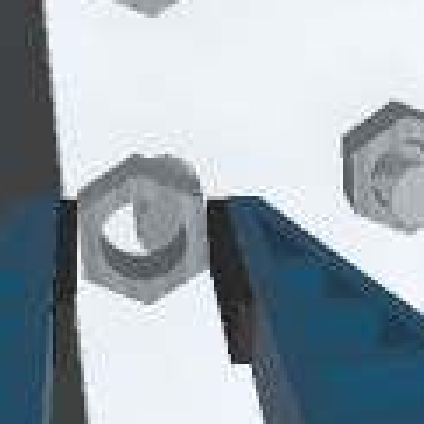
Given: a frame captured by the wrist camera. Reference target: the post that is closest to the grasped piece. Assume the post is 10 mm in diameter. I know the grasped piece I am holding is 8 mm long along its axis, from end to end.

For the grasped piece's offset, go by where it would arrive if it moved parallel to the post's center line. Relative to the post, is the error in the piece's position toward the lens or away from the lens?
Toward the lens
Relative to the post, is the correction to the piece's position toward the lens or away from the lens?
Away from the lens
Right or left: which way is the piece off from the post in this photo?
It's off to the left.
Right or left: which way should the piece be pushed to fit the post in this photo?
It should be pushed to the right.
